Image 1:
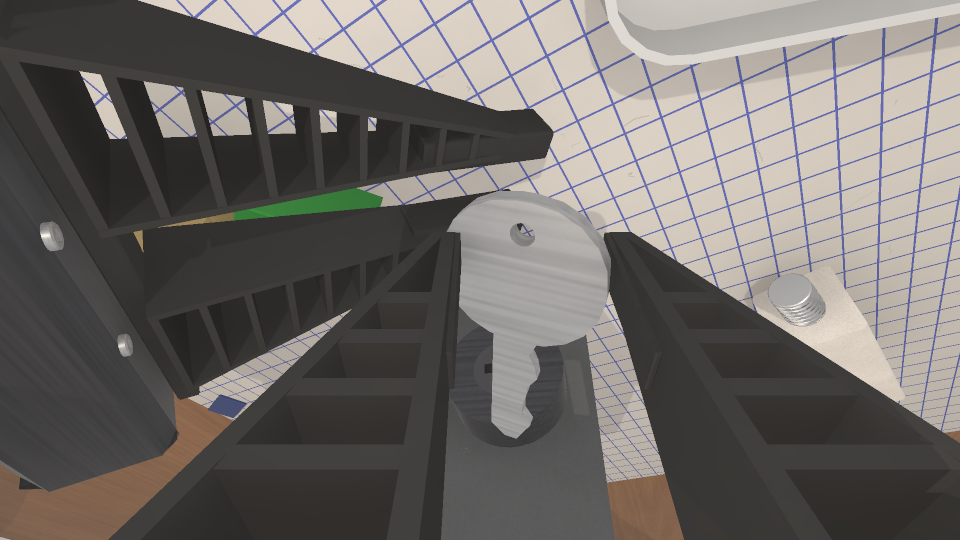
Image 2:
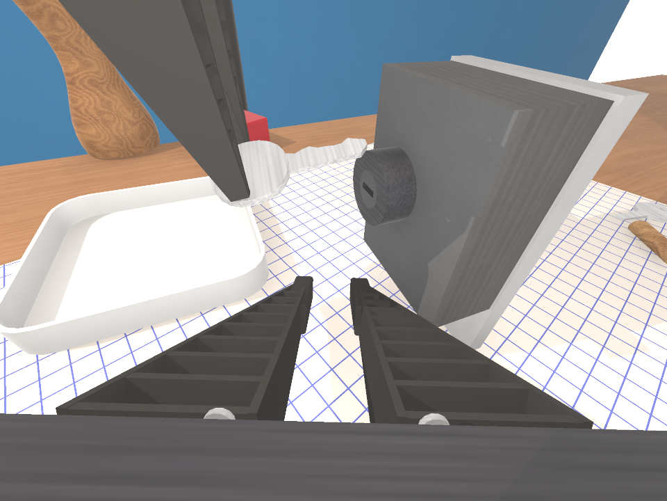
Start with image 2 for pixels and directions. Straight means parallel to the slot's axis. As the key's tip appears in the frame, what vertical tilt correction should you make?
Tip tilted down
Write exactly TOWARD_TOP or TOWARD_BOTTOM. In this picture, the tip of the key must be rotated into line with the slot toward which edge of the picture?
TOWARD_BOTTOM
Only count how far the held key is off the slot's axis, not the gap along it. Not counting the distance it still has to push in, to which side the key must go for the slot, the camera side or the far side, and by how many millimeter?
To the far side, 5.9 mm.
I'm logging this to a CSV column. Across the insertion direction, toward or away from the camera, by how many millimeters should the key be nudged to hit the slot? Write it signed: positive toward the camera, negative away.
-5.9
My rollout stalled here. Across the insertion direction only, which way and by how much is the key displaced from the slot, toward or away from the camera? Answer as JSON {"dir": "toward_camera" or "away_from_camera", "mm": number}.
{"dir": "toward_camera", "mm": 5.9}
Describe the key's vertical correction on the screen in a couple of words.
Move it down
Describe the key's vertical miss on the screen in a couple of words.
Too far up
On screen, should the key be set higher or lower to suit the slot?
lower
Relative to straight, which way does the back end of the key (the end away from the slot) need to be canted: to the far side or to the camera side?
Camera side
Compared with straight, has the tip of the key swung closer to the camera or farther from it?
closer
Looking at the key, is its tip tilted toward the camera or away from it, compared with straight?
toward
